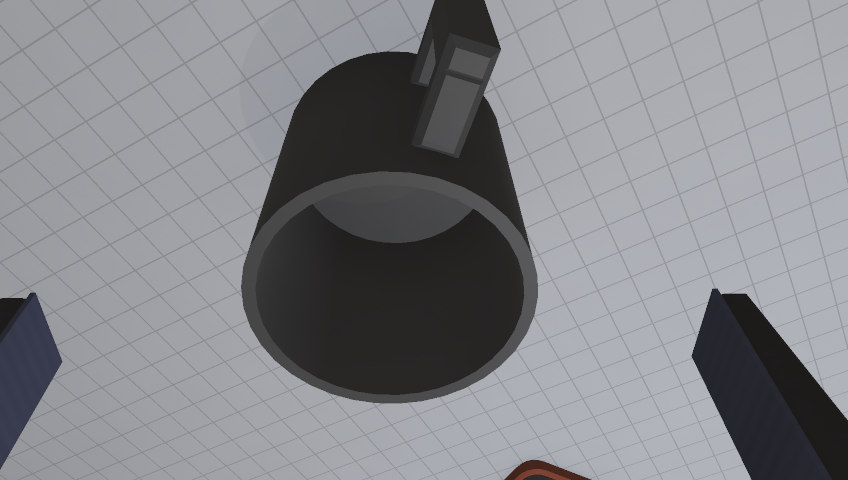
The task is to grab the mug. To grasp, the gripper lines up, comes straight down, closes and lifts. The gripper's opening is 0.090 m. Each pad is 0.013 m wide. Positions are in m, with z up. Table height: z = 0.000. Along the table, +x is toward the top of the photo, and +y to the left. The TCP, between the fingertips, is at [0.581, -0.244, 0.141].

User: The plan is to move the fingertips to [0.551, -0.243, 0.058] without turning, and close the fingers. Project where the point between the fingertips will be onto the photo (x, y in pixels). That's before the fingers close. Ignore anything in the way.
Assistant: [389, 199]

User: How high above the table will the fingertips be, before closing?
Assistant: 0.058 m

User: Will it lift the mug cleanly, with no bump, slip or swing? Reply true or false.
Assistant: true

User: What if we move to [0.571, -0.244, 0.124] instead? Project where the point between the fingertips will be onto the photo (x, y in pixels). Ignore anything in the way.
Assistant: [384, 299]
